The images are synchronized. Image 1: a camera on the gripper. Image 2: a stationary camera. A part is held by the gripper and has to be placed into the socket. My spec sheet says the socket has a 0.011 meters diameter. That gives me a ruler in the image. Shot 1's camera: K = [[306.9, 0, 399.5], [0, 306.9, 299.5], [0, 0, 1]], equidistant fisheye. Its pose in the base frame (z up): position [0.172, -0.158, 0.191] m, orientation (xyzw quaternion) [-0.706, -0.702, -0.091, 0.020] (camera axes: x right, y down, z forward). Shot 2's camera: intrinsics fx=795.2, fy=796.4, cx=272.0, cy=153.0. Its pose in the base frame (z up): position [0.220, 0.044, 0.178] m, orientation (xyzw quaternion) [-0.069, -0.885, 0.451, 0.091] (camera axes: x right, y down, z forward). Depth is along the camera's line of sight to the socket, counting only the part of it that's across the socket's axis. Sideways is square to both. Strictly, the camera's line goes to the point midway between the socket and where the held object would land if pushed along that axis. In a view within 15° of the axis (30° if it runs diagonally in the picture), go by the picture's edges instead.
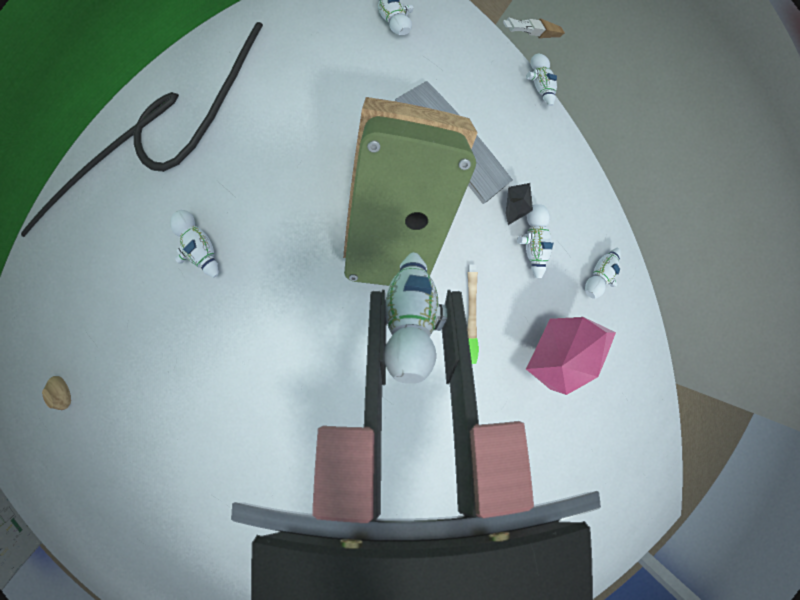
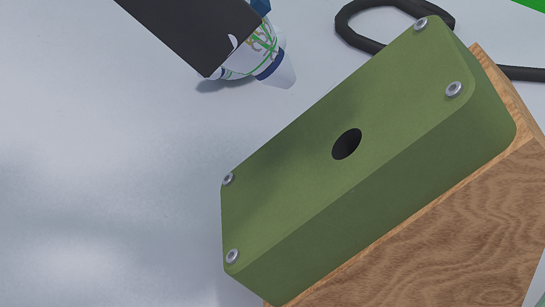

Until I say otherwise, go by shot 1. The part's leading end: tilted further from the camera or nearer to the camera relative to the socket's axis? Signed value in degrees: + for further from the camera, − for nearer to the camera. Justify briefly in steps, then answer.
Leading end at (413, 256)
50 mm back along its center line: (409, 375)
If it were straight, that would be at (419, 374)
The difference has a component of 1.0 px further from the camera
At about 1.23 px/mm, that's 1.0 / 1.23 = 0.8 mm
Its back end leans asin(0.8 / 50) = 1° that way, so its leading end points nearer to the camera
Final answer: -1
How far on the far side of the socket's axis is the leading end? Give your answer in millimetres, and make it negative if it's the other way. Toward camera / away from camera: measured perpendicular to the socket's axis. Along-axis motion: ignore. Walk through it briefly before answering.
Shot 1: leading end at (413, 256), socket at (416, 221)
Shot 2: leading end at (290, 83), socket at (346, 143)
Let g be the gap along the axis, d the offset away from shot 1's camera, and s the offset to the right in shot 1
s ≈ -2.2 mm
In shot 1 it looks 14.0 mm out along the axis: 0.63 g + 0.78 d + 0.01 s = 14.0
In shot 2 it looks 22.1 mm out along the axis: 0.85 g + 0.02 d - 0.53 s = 22.1
Solving: g = 24.7 mm, d = -2.0 mm
Final answer: -2.0
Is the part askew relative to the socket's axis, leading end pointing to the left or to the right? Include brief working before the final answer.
Leading end at (413, 256)
50 mm back along its center line: (409, 375)
If it were straight, that would be at (419, 374)
The difference has a component of 10.0 px to the left
At about 3.24 px/mm, that's 10.0 / 3.24 = 3.1 mm
Its back end leans asin(3.1 / 50) = 4° that way, so its leading end points to the right
Final answer: right
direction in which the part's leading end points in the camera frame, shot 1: [0.05, -0.82, 0.57]
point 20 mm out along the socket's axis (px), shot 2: (299, 101)
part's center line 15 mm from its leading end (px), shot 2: (250, 47)
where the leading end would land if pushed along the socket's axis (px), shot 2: (348, 135)
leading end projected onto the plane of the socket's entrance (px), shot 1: (411, 218)
